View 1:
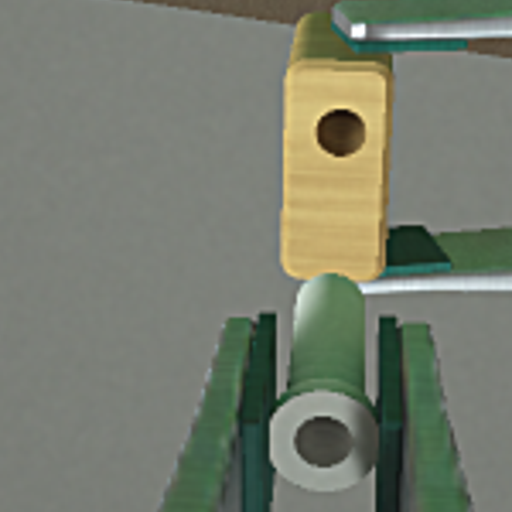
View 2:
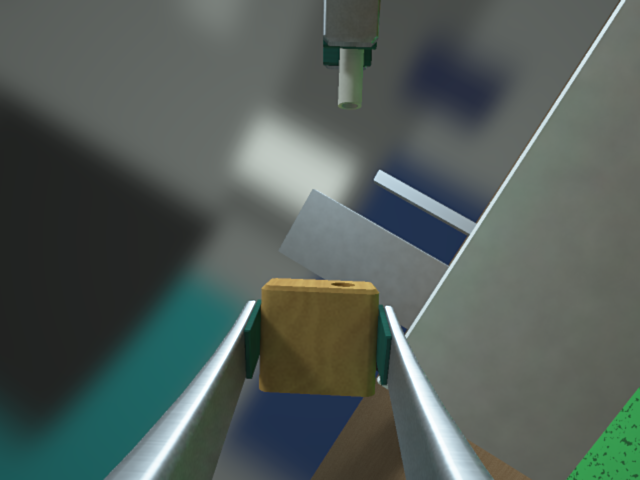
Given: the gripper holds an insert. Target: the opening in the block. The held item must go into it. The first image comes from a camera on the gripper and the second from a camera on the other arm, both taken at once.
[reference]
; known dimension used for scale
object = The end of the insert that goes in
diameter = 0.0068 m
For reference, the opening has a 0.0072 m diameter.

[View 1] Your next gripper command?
It's lined up and straight, so guide it straight in.
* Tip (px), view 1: (330, 304)
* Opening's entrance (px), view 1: (341, 132)
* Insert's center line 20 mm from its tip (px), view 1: (324, 416)
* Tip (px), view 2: (349, 105)
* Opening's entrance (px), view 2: (343, 284)
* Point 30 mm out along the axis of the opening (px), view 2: (347, 182)
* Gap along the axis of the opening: 0.0521 m
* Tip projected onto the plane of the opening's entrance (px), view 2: (342, 284)
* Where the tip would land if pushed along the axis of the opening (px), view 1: (340, 133)

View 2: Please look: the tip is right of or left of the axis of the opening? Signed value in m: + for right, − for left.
-0.0001
